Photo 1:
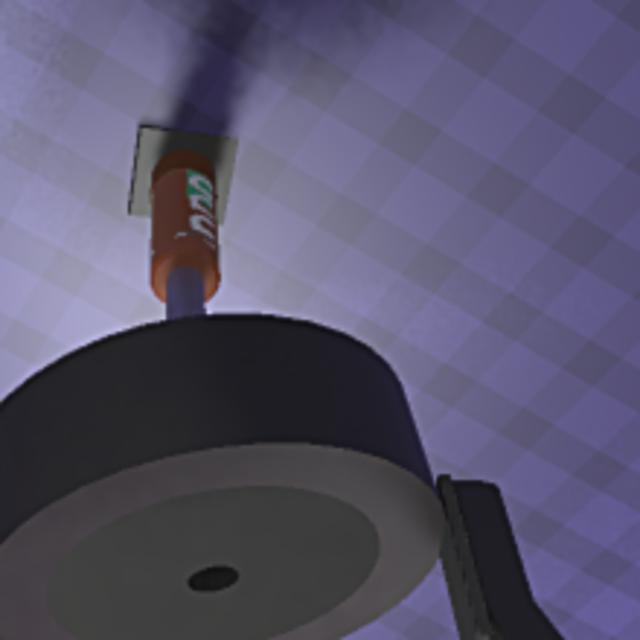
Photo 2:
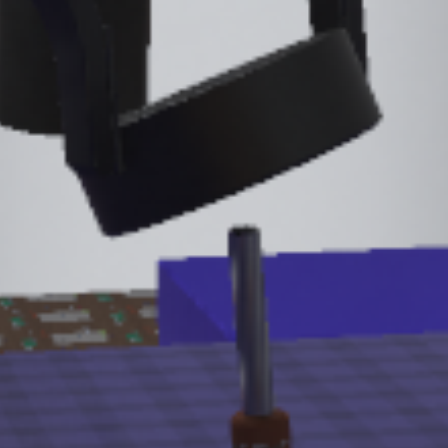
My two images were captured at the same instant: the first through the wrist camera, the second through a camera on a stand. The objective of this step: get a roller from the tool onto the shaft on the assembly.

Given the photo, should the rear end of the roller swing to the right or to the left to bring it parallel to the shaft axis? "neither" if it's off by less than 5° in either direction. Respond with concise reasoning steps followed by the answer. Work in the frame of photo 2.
Leading end at [244, 178]
10 mm back along its center line: [218, 118]
If it were straight, that would be at [238, 114]
The difference has a component of 20.7 px to the left
At about 6.52 px/mm, that's 20.7 / 6.52 = 3.2 mm
Its rear end leans asin(3.2 / 10) = 19° that way, so its leading end points to the right
Answer: right
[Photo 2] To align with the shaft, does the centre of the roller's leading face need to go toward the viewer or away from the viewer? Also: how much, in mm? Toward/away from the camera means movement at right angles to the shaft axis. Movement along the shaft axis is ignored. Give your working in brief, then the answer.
Photo 2: leading end at [244, 178], shaft at [243, 227]
Photo 1: leading end at [187, 452], shaft at [187, 416]
Let g be the gap along the axis, d the offset away from photo 2's camera, and s the offset to the right in photo 2
s ≈ 0.8 mm
In photo 2 it looks 7.4 mm out along the axis: 0.98 g + 0.21 d = 7.4
In photo 1 it looks 0.0 mm across the axis (right is positive): -0.68 d - 0.74 s = 0.0
Solving: g = 7.7 mm, d = -0.9 mm
Answer: away, 0.9 mm
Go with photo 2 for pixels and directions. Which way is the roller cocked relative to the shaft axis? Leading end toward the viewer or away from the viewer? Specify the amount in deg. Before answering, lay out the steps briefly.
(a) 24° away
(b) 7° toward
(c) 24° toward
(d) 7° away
If it were straight, the roller would be seen about 79° from end-on
It's seen about 86° from end-on
Its rear end leans 86 - 79 = 7° away from the viewer, so its leading end points toward the viewer
Answer: b
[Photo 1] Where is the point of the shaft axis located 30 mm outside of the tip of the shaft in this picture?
[189, 608]
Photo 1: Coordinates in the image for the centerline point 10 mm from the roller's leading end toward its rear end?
[203, 532]
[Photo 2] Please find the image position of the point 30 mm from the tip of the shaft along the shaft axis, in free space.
[226, 35]
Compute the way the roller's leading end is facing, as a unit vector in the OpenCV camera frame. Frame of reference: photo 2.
[0.39, 0.92, -0.07]
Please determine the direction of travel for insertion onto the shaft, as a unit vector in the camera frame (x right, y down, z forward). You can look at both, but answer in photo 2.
[0.09, 0.99, 0.07]
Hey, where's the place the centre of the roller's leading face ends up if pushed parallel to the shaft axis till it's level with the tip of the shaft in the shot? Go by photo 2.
[248, 228]
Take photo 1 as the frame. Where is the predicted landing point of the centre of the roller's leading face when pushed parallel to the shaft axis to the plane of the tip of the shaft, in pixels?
[186, 408]
